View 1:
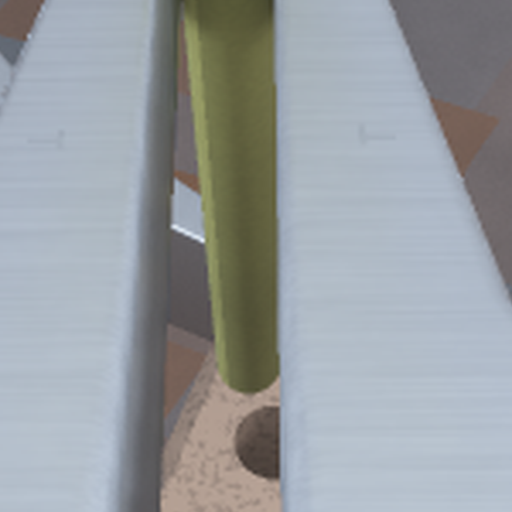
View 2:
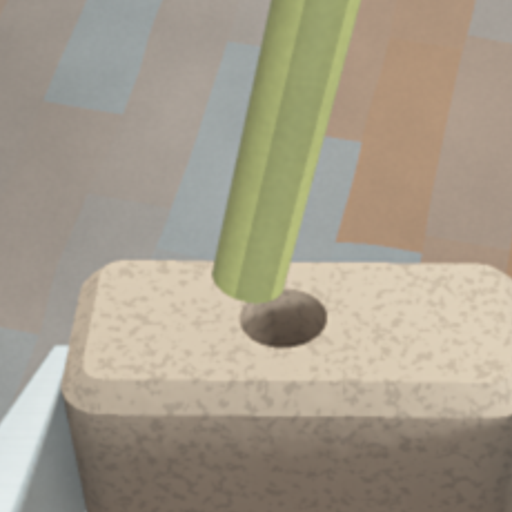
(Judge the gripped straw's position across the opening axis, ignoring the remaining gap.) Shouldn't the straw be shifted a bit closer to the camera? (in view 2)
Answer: No
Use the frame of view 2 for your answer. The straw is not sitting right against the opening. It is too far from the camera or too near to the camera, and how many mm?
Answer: Too near to the camera, by 3.9 mm.
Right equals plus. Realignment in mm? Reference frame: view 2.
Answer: 3.1 mm
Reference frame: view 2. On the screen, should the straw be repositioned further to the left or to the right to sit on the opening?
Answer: It should be repositioned further to the right.
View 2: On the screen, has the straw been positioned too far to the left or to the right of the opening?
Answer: It has been positioned too far to the left.
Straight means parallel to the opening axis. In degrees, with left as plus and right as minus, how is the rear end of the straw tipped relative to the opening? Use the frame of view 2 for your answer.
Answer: -13°
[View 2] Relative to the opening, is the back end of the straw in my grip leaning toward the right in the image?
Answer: Yes
